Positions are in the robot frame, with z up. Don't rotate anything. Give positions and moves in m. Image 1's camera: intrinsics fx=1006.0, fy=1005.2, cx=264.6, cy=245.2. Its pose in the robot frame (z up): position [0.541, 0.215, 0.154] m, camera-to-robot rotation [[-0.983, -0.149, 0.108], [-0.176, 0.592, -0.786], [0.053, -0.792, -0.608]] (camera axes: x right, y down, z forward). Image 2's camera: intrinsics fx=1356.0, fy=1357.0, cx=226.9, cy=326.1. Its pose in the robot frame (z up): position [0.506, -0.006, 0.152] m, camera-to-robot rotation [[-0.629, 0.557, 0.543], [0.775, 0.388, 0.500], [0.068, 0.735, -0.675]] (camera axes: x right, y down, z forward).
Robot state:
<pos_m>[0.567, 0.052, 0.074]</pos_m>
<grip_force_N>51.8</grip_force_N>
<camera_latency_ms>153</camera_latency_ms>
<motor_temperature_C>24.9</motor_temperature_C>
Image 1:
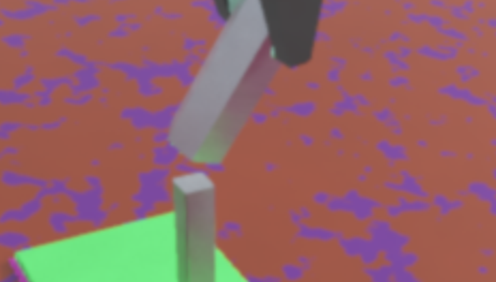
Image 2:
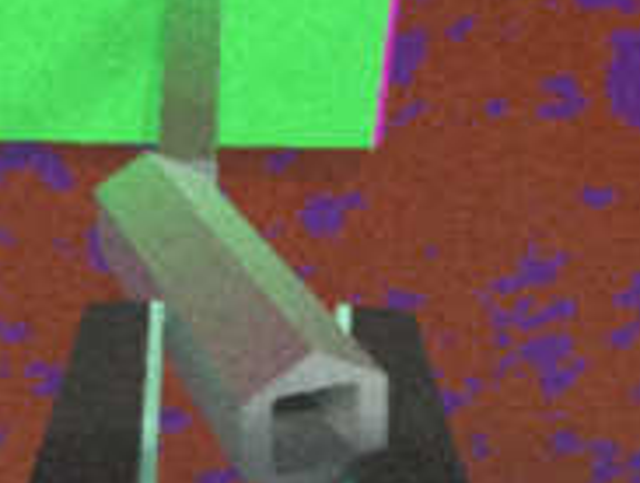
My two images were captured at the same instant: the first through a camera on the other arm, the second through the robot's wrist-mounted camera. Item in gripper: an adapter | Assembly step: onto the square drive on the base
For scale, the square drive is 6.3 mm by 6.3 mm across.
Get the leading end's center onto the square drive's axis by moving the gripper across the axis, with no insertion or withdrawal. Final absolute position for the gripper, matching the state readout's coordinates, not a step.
[0.567, 0.056, 0.074]
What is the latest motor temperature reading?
24.9 C
